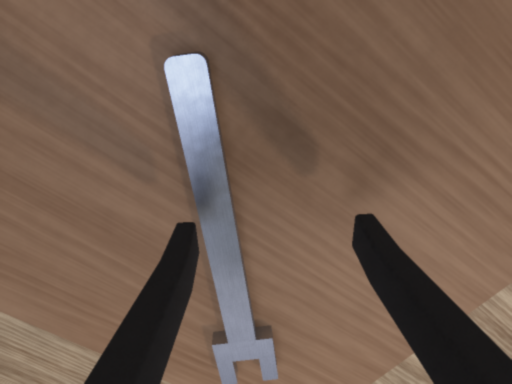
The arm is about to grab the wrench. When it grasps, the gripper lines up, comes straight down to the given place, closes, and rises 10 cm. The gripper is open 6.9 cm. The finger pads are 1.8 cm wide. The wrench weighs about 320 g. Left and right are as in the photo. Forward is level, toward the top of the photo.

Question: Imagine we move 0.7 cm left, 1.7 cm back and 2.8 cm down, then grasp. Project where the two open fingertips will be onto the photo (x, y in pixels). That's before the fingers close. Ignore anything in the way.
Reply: [192, 235] and [321, 229]

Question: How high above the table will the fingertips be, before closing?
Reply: 0.4 cm

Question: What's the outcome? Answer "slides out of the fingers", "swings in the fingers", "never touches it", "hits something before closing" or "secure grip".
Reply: secure grip

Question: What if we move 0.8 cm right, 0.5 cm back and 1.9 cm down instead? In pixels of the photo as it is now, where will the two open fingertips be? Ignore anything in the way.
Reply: [218, 223] and [356, 217]

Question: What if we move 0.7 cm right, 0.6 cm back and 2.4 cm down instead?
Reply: [217, 221] and [351, 215]

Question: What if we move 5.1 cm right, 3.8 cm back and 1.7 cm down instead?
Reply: [301, 277] and [428, 271]

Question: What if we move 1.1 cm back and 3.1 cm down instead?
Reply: [205, 222] and [334, 216]

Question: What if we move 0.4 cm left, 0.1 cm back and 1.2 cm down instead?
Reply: [193, 225] and [338, 218]
